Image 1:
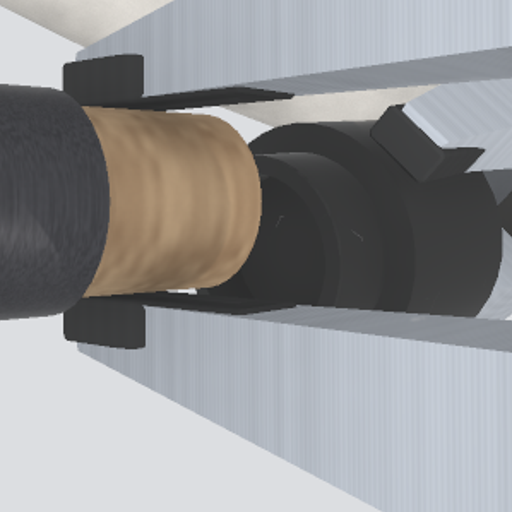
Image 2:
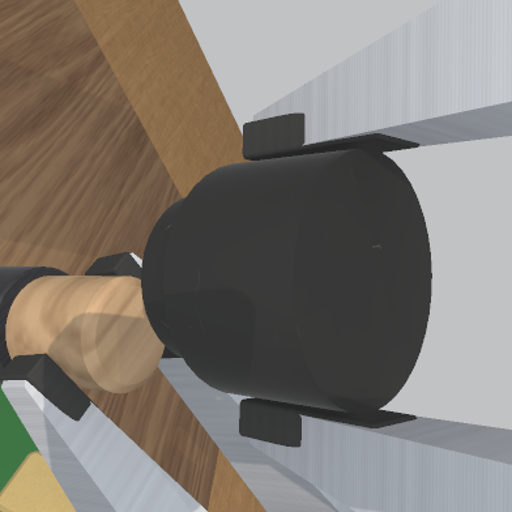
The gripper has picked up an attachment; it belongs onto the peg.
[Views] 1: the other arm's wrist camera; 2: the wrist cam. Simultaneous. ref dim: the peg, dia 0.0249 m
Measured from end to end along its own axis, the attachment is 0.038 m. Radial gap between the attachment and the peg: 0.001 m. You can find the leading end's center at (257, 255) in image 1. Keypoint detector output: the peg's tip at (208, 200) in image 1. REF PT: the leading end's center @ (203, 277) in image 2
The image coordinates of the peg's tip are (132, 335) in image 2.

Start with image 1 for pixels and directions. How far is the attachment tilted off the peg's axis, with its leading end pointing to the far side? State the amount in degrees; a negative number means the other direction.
-3
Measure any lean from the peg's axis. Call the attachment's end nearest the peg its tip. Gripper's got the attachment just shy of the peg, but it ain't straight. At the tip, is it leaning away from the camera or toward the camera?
Toward
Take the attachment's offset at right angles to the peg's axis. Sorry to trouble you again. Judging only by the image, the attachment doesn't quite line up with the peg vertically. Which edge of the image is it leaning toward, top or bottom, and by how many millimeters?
Bottom, 8.6 mm
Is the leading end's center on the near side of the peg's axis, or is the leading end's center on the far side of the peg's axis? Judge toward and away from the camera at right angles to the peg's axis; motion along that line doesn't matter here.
far side
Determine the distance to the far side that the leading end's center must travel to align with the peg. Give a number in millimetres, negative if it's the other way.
-8.7
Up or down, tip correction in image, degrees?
Up 4°
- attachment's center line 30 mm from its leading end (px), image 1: (366, 237)
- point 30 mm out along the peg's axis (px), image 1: (344, 200)
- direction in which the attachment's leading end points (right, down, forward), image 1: [-0.78, 0.07, -0.62]
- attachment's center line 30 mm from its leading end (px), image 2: (330, 280)
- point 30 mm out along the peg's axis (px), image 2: (248, 343)
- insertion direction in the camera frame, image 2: [-0.82, -0.01, 0.57]
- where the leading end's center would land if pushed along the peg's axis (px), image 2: (136, 277)
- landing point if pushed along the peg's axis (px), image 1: (171, 260)
